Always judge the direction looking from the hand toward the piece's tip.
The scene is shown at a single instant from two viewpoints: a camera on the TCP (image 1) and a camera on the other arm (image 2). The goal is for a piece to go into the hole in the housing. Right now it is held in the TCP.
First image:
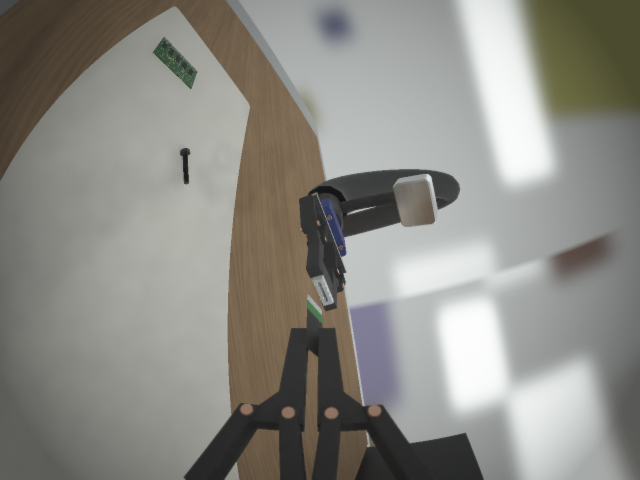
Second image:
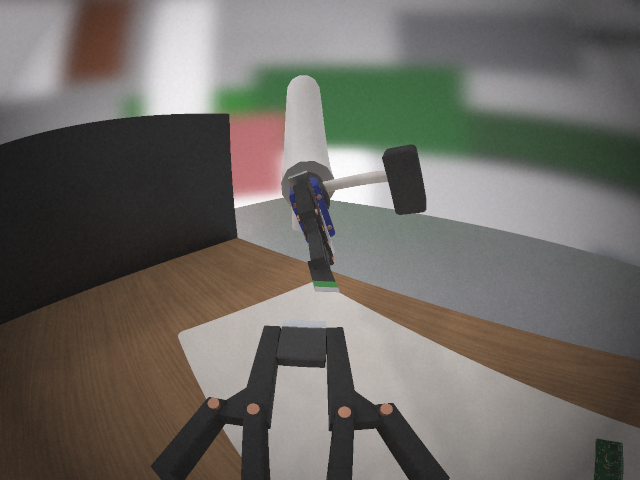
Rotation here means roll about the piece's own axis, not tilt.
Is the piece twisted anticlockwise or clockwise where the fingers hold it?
Anticlockwise
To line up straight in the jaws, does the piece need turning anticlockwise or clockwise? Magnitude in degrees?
29° clockwise
